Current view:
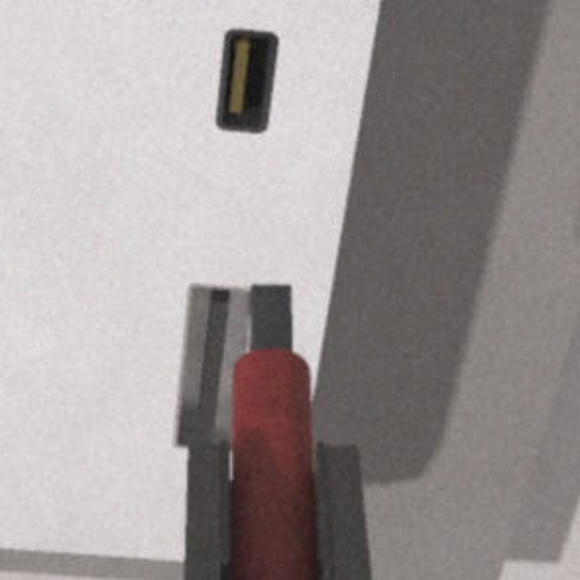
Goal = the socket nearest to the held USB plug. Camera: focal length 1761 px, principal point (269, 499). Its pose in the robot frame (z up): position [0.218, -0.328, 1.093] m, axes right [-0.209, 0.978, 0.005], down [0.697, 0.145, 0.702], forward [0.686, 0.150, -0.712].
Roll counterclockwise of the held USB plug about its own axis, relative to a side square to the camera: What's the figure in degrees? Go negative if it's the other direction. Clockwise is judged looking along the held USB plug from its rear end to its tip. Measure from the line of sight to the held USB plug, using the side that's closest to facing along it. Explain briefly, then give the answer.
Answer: Across its tip, its midline runs from (250, 324) to (290, 325)
Square to the camera, that would run from (250, 325) to (290, 324)
So it's rolled about 2° clockwise
=> -2
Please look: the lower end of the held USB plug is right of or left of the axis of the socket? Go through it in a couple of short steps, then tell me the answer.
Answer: Tip at (270, 325), socket at (246, 82)
Gap along the axis ≈ 30.7 mm
Pushed straight in, it lands at (268, 169)
Its miss has a component of 22.2 px right
Scale that way ≈ 8.19 px/mm
Offset = 22.2 / 8.19 = 2.7 mm
=> Right
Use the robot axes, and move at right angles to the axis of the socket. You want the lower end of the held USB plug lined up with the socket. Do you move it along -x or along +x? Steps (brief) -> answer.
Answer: Move right ≈ -2.7 mm, along [-0.21, 0.98, 0.00]
Move farther from the camera ≈ -12.3 mm, along [0.98, 0.21, 0.00]
x: -2.7 × -0.21 + -12.3 × 0.98 = -11.5 mm
=> -x
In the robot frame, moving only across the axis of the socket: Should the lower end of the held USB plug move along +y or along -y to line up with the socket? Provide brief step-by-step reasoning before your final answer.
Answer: Move right ≈ -2.7 mm, along [-0.21, 0.98, 0.00]
Move farther from the camera ≈ -12.3 mm, along [0.98, 0.21, 0.00]
y: -2.7 × 0.98 + -12.3 × 0.21 = -5.2 mm
=> -y
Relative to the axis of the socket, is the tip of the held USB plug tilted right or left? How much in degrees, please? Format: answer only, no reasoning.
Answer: 0 degrees
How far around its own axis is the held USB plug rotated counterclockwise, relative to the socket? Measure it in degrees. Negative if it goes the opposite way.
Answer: +5
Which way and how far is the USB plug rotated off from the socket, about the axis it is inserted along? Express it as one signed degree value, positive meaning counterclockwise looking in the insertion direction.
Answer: +5°
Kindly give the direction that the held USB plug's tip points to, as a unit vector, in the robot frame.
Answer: [0.00, 0.00, -1.00]
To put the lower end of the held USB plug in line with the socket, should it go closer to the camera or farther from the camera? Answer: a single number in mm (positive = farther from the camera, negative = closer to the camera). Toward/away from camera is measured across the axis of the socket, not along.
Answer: -12.3
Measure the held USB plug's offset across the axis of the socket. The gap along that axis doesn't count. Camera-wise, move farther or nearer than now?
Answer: Nearer
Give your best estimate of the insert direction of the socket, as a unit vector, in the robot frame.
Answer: [0.00, 0.00, -1.00]
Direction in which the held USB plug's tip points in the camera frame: [-0.01, -0.70, 0.71]
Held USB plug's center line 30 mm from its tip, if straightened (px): (271, 514)
